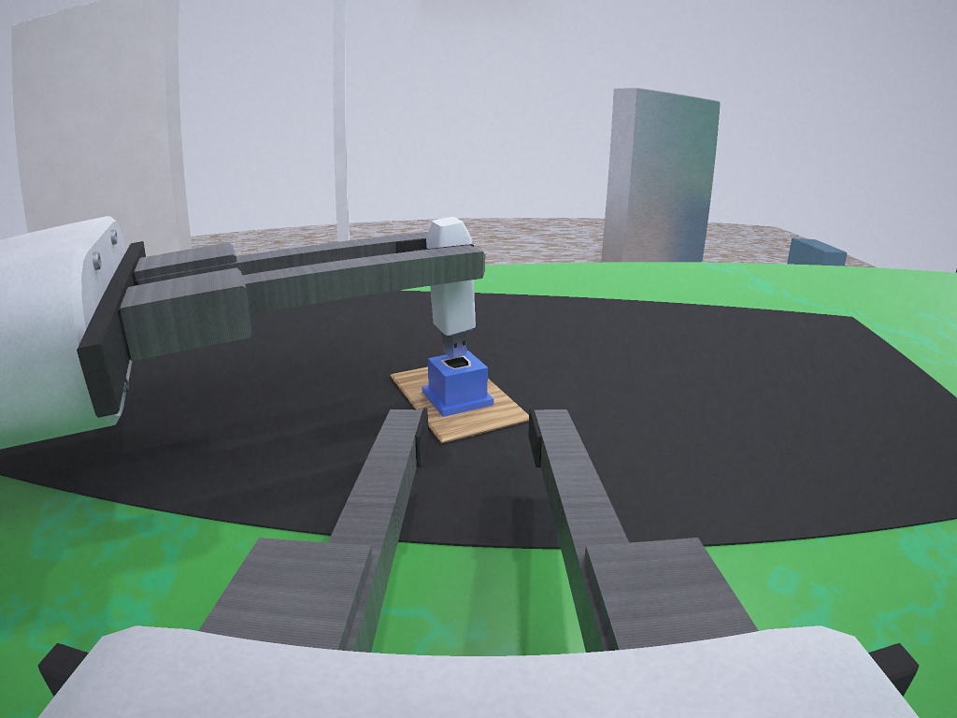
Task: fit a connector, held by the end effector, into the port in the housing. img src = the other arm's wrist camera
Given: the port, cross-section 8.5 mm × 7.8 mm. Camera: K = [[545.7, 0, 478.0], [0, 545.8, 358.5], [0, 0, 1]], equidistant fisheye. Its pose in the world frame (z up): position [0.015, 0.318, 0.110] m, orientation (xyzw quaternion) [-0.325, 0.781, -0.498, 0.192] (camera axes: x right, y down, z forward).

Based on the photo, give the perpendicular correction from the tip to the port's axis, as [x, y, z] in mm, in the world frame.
[-3.2, 2.4, 0.0]
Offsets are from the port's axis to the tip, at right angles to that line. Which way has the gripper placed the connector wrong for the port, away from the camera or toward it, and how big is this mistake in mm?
Away from the camera, 4.0 mm.
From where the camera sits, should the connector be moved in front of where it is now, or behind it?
in front
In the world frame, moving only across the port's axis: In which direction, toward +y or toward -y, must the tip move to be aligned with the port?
+y
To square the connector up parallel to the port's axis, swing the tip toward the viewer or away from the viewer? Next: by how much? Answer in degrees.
Toward, 6°
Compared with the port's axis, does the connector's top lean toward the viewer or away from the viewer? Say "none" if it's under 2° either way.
Toward
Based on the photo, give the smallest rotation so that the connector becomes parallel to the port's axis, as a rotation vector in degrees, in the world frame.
[7, 2, 0]
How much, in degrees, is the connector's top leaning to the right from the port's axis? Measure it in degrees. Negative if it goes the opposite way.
-4
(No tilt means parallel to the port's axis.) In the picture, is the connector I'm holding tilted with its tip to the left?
No
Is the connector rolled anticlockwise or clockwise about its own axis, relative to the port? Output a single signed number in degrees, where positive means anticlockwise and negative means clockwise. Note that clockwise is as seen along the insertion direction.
1
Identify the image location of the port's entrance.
[457, 362]
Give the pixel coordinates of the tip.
[456, 353]
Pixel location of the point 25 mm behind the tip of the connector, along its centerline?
[452, 294]
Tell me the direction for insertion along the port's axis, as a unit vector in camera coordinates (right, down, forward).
[-0.02, 0.90, 0.43]
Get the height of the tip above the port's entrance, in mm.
2.3 mm
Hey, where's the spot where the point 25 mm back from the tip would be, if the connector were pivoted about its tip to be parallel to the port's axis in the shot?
[456, 291]
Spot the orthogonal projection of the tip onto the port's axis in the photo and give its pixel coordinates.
[457, 357]
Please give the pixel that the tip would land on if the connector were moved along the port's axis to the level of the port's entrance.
[456, 358]
